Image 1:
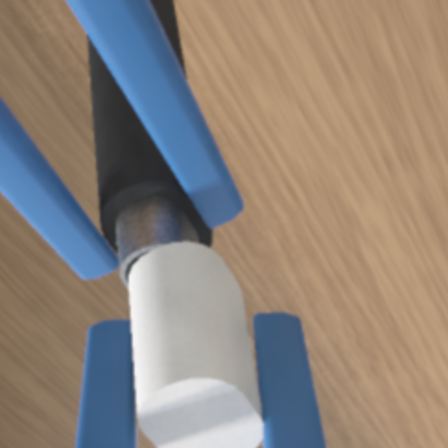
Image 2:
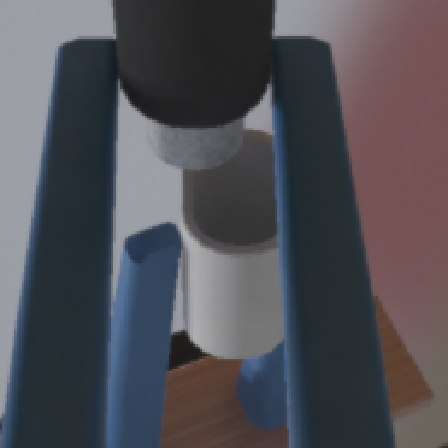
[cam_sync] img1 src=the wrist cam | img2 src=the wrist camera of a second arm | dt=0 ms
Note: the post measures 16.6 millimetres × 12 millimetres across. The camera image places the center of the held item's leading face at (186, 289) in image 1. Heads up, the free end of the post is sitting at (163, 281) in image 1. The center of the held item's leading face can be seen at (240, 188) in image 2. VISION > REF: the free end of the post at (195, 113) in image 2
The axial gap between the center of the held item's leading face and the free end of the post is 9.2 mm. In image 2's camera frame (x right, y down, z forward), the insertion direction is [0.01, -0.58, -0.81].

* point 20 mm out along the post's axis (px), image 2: (195, 199)
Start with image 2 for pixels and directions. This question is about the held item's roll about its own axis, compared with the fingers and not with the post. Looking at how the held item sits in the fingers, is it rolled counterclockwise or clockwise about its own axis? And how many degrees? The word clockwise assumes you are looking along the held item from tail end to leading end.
counterclockwise, 24°
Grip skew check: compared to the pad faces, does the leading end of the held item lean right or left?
left
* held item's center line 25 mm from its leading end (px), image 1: (200, 413)
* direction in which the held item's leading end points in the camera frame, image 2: [0.00, -0.62, -0.79]
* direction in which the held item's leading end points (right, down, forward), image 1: [-0.08, -0.78, 0.62]
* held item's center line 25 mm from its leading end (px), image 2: (236, 289)
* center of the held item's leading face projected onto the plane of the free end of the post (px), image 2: (242, 147)
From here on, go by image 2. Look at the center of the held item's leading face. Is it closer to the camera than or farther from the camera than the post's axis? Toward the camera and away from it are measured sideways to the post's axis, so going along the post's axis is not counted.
closer
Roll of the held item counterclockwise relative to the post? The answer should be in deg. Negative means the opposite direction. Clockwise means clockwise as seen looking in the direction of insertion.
1
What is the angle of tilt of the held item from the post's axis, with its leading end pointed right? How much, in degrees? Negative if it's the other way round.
0
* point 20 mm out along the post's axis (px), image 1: (174, 373)
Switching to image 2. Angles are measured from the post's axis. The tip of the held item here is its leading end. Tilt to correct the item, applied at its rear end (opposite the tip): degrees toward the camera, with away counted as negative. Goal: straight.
-3°
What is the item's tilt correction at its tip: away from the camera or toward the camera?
The tip needs 3° toward the camera.
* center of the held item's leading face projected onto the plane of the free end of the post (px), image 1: (180, 248)
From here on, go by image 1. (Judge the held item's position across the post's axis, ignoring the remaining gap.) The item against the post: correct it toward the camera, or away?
away
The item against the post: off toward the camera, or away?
toward the camera
